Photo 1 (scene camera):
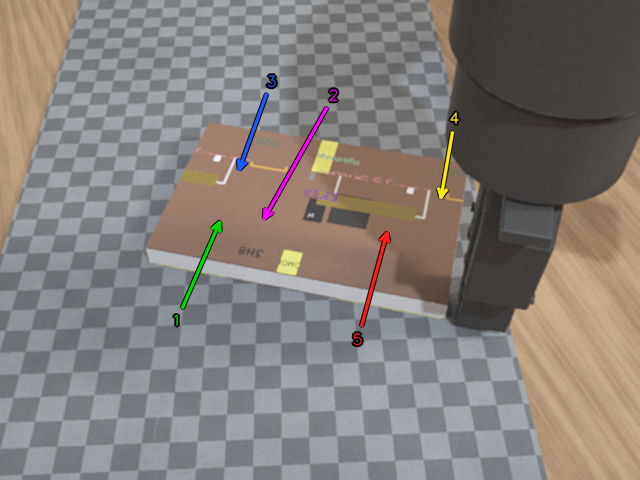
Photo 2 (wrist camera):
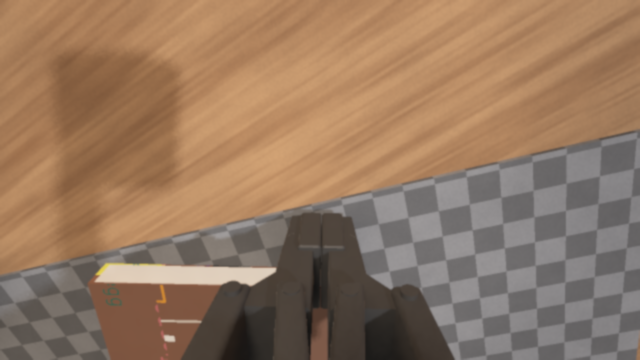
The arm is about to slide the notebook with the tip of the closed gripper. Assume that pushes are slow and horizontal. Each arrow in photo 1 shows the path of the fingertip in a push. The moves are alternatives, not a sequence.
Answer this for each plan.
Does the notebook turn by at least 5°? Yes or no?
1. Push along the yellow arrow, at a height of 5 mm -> Yes
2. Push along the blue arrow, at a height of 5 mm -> Yes
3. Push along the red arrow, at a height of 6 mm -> Yes
